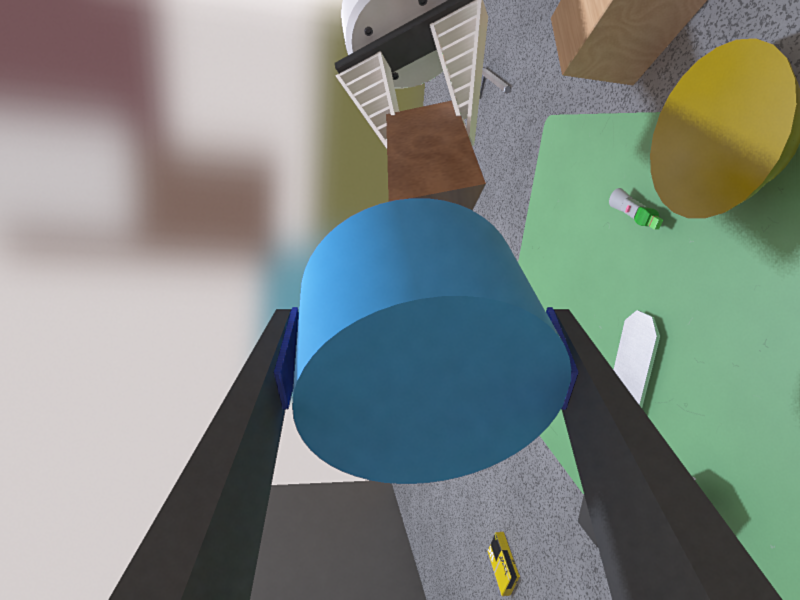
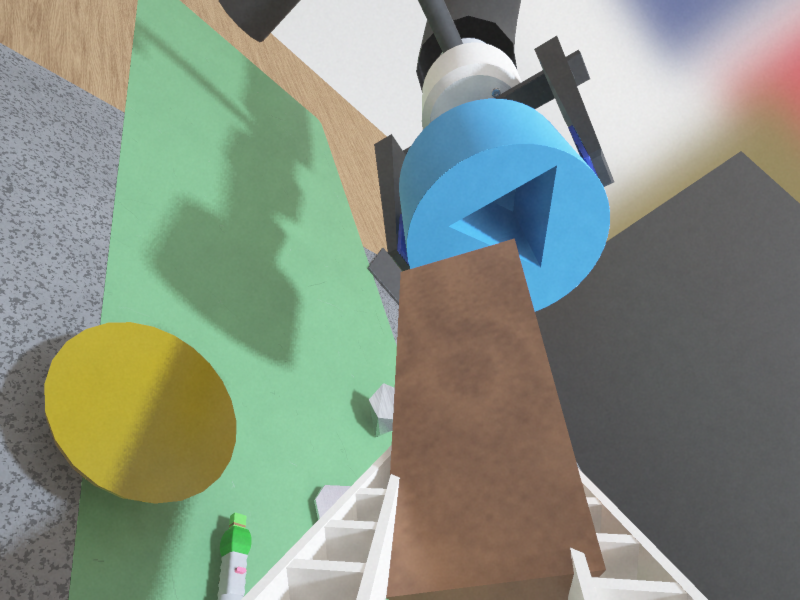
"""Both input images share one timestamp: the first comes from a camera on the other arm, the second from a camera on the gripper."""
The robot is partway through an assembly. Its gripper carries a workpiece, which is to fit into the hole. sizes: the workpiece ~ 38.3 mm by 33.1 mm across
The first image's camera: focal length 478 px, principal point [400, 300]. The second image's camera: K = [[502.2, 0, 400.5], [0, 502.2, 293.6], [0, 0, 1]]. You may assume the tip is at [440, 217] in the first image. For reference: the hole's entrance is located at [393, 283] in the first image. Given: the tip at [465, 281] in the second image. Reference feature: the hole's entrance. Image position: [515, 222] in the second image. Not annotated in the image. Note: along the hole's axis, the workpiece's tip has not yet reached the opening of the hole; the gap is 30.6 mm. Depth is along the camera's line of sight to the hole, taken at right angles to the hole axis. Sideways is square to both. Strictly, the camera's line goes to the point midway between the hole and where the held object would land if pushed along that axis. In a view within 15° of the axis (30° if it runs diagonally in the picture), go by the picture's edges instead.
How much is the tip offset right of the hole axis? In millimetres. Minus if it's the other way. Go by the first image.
23.9

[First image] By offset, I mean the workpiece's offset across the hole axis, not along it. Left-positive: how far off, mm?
-23.9 mm

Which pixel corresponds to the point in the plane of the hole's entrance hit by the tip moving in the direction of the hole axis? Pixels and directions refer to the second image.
[452, 234]

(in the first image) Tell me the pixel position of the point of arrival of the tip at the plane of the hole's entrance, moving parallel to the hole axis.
[456, 259]

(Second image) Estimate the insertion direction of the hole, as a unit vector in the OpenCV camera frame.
[-0.06, -0.61, 0.79]

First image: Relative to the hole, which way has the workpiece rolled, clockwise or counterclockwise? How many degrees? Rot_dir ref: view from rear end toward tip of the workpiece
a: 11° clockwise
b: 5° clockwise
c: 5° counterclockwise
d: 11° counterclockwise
a

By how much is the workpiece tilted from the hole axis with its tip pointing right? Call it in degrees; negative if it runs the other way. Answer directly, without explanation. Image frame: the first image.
-5

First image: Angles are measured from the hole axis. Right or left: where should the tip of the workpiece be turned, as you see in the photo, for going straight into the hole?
right

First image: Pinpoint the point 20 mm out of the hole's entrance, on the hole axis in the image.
[388, 253]

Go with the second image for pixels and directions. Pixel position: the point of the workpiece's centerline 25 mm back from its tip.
[471, 332]

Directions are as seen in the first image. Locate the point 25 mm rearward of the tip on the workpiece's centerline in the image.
[435, 188]

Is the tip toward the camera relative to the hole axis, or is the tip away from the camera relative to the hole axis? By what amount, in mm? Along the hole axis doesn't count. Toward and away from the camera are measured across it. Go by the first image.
Toward, 2.9 mm

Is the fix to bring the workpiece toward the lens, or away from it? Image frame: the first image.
Away from the lens, 2.9 mm.

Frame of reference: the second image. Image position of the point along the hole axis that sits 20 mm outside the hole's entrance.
[529, 250]

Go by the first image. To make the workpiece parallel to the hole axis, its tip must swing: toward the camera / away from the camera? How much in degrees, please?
Toward, 1°

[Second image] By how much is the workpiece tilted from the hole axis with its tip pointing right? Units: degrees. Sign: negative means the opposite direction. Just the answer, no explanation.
5

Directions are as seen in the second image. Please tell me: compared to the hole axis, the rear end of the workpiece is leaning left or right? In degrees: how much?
Left, 5°
